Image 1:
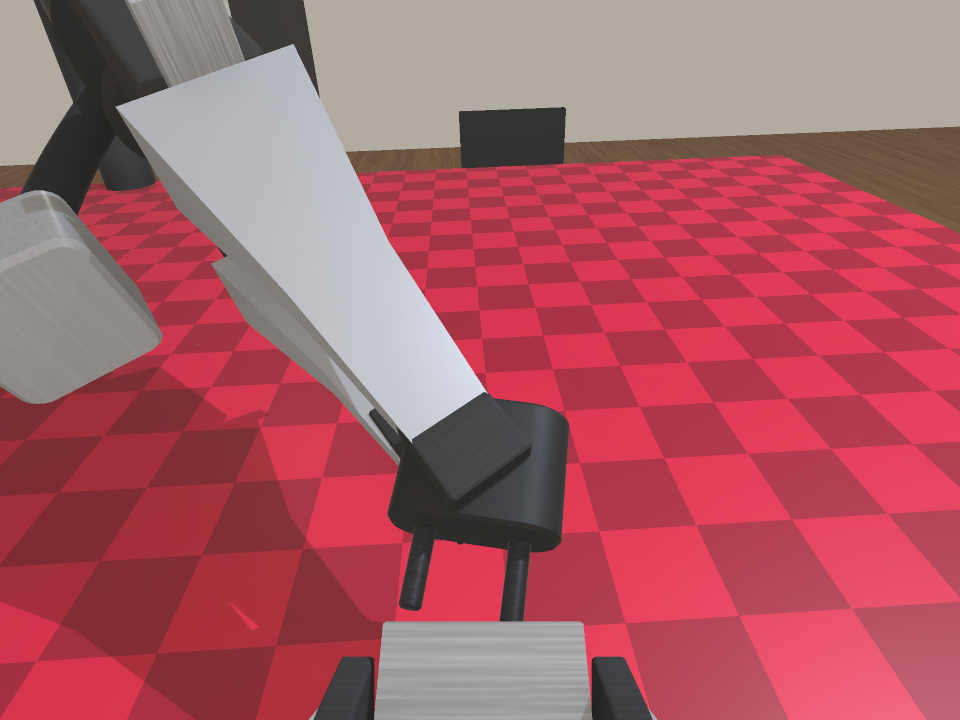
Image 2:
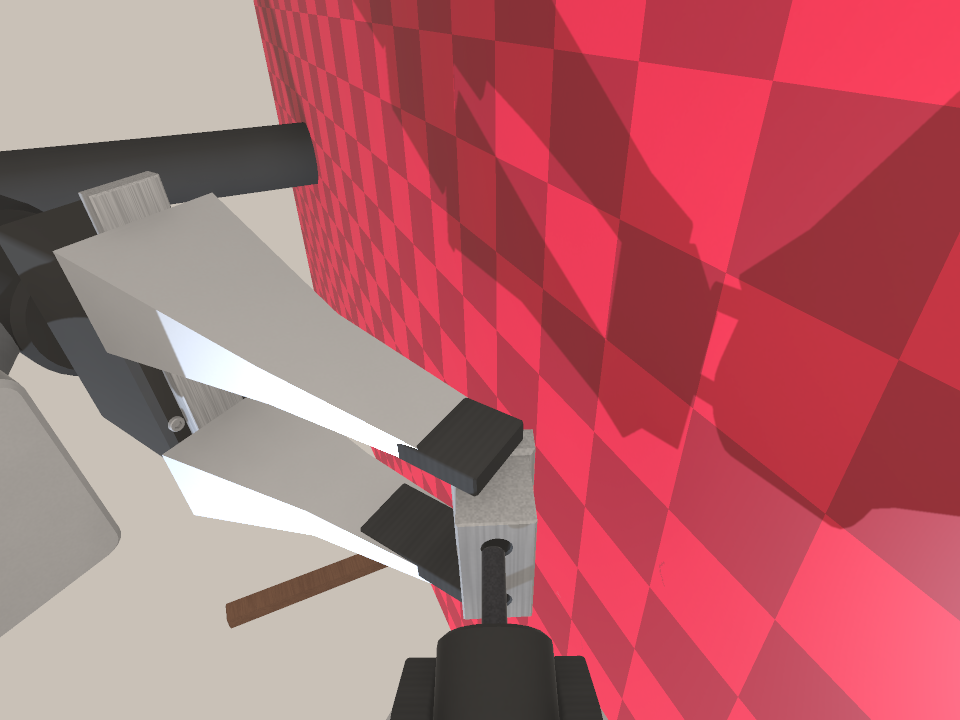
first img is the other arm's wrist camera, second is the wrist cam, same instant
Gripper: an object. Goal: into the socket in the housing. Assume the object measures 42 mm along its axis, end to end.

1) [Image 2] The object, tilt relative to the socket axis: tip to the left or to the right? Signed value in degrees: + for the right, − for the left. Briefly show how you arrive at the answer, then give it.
Tip at x=493, y=571
20 mm back along its center line: x=495, y=686
If it were straight, that would be at x=499, y=679
The difference has a component of 4.6 px to the left
At about 5.84 px/mm, that's 4.6 / 5.84 = 0.8 mm
Its tail end leans asin(0.8 / 20) = 2° that way, so its tip points to the right
Final answer: 2

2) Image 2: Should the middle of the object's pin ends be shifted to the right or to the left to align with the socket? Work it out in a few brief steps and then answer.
Tip at x=493, y=571, socket at x=497, y=575
Gap along the axis ≈ 1.8 mm
Pushed straight in, it lands at x=493, y=563
Its miss has a component of 3.5 px to the left
Scale that way ≈ 4.92 px/mm
Offset = 3.5 / 4.92 = 0.7 mm
Final answer: Right

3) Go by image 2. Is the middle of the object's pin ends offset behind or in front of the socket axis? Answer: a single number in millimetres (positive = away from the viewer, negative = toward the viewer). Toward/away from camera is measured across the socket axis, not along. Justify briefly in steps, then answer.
Image 2: tip at x=493, y=571, socket at x=497, y=575
Image 1: tip at x=459, y=617, socket at x=483, y=628
Let g be the gap along the axis, d the offset away from image 2's camera, and s the offset to the right in image 2
s ≈ -0.7 mm
In image 2 it looks -0.7 mm out along the axis: 0.85 g + 0.52 d = -0.7
In image 1 it looks -4.3 mm across the axis (right is positive): 1.0 d - 0.02 s = -4.3
Solving: g = 1.8 mm, d = -4.3 mm
Final answer: -4.3

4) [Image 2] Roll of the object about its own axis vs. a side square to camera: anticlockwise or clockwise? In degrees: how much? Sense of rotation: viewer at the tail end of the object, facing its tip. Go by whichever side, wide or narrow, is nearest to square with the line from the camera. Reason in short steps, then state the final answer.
Across its tip, its midline runs from x=483, y=572 to x=504, y=571
Square to the camera, that would run from x=483, y=572 to x=504, y=571
So it's rolled about 0°
Final answer: 0 degrees

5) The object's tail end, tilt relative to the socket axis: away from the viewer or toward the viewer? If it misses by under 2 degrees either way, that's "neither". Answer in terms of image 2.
Away

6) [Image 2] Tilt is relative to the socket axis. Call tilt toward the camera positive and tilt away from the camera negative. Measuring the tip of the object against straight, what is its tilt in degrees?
+8°

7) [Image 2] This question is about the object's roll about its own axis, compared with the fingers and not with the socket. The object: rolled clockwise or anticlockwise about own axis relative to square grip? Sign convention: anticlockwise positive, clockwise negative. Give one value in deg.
0

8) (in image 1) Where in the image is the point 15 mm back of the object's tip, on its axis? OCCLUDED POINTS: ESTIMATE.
x=472, y=535

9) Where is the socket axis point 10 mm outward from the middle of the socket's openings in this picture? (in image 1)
x=483, y=571

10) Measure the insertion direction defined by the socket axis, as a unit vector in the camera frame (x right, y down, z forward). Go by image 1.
[0.00, 0.82, -0.57]

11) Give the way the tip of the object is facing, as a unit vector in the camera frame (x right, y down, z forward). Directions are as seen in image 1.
[-0.15, 0.83, -0.54]

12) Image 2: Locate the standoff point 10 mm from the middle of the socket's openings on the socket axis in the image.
x=500, y=623

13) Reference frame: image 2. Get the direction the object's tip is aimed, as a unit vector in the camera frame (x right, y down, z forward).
[0.00, -0.71, 0.70]

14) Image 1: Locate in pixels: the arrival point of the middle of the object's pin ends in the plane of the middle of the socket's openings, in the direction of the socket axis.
x=459, y=627

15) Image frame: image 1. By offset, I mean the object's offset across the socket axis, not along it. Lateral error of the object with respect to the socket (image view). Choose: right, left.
Left

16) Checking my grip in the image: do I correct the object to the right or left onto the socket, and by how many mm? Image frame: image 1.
Right, 4.3 mm

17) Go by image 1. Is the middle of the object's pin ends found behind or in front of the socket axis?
In front

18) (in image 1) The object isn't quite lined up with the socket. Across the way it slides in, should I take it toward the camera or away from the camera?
away

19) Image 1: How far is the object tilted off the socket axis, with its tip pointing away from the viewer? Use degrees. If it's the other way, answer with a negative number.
2
